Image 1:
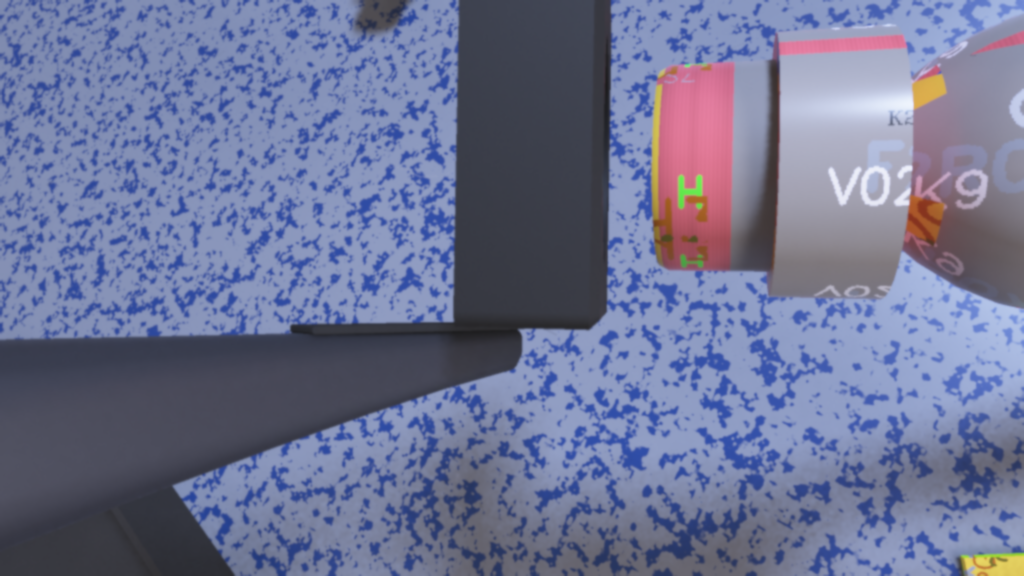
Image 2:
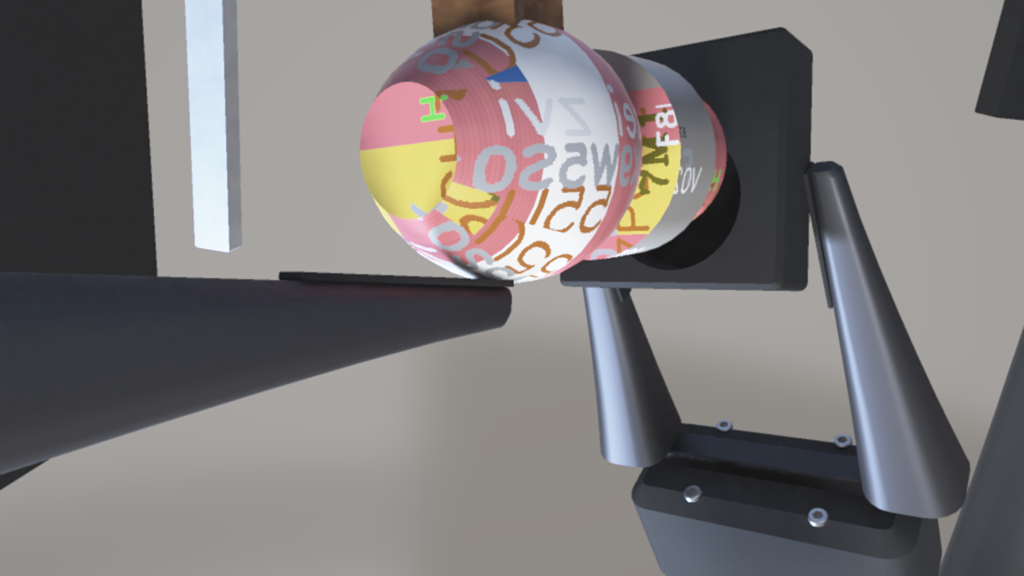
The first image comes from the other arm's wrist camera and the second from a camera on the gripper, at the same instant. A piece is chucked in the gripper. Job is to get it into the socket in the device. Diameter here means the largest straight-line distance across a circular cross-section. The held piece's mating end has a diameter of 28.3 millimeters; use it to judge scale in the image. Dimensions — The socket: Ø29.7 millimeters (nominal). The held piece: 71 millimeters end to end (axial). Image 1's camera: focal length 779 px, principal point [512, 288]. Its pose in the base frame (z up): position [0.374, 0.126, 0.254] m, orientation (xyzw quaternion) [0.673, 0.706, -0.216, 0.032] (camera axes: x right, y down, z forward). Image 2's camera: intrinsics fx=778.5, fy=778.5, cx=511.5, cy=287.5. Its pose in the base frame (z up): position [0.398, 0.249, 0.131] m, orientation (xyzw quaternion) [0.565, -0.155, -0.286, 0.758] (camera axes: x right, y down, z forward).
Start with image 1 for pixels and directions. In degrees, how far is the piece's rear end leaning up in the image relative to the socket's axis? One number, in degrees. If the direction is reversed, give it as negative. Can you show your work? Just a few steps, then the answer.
Tip at [661, 170]
30 mm back along its center line: [894, 165]
If it were straight, that would be at [886, 168]
The difference has a component of 4.0 px up in the image
At about 7.63 px/mm, that's 4.0 / 7.63 = 0.5 mm
Its rear end leans asin(0.5 / 30) = 1° that way, so its tip points down in the image
Final answer: 1
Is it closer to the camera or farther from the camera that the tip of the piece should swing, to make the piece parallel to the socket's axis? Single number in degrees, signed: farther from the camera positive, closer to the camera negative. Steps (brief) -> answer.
Tip at [661, 170]
30 mm back along its center line: [894, 165]
If it were straight, that would be at [886, 168]
The difference has a component of 10.2 px closer to the camera
At about 2.54 px/mm, that's 10.2 / 2.54 = 4.0 mm
Its rear end leans asin(4.0 / 30) = 8° that way, so its tip points farther from the camera
Final answer: -8
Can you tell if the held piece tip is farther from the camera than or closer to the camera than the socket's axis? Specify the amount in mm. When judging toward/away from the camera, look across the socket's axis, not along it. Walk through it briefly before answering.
Image 1: tip at [661, 170], socket at [606, 152]
Image 2: tip at [660, 158], socket at [671, 198]
Let g be the gap along the axis, d the offset away from image 1's camera, and s the offset downward in image 1
s ≈ 2.4 mm
In image 1 it looks 7.7 mm out along the axis: 1.0 g + 0.02 d = 7.7
In image 2 it looks -7.1 mm across the axis (down is positive): -0.9 d - 0.43 s = -7.1
Solving: g = 7.6 mm, d = 6.7 mm
Final answer: 6.7 mm farther
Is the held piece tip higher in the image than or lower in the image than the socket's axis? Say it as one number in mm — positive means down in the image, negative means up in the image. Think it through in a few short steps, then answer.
Tip at [661, 170], socket at [606, 152]
Gap along the axis ≈ 7.6 mm
Pushed straight in, it lands at [606, 170]
Its miss has a component of 18.0 px down in the image
Scale that way ≈ 7.36 px/mm
Offset = 18.0 / 7.36 = 2.4 mm
Final answer: 2.4
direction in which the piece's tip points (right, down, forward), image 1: [-0.96, -0.02, 0.27]
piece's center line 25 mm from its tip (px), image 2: [595, 157]
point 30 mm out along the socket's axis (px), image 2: [595, 180]
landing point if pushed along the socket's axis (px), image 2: [677, 164]
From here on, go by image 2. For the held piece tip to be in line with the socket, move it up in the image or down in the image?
down
